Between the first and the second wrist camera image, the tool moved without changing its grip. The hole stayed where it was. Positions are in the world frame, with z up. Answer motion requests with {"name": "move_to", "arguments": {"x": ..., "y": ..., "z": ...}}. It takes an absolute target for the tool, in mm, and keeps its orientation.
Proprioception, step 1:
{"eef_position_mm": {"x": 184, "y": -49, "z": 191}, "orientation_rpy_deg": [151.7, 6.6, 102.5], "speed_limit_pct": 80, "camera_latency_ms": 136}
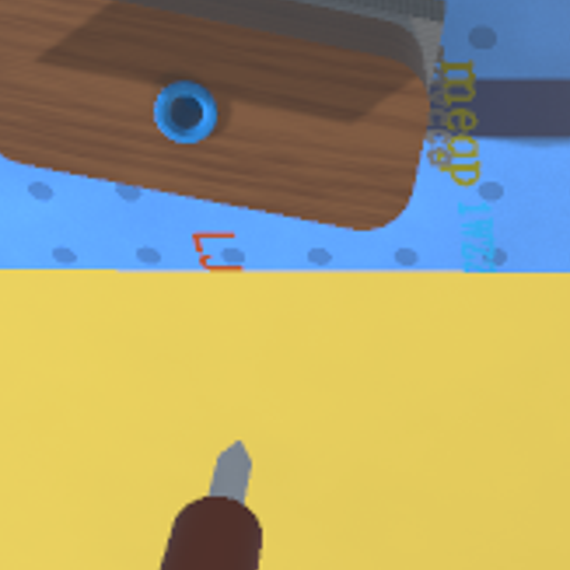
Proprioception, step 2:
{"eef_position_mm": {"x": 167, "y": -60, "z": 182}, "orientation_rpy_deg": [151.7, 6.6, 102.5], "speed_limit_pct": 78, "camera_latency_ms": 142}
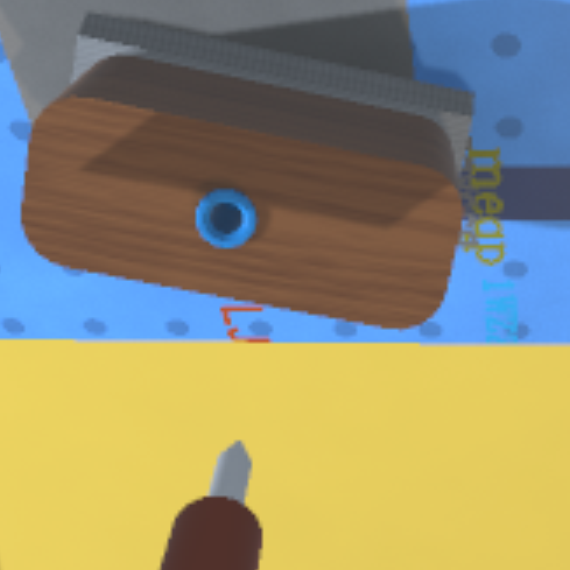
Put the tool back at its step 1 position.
{"name": "move_to", "arguments": {"x": 184, "y": -49, "z": 191}}
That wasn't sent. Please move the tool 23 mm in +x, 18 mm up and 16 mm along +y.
{"name": "move_to", "arguments": {"x": 190, "y": -44, "z": 200}}
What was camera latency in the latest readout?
142 ms
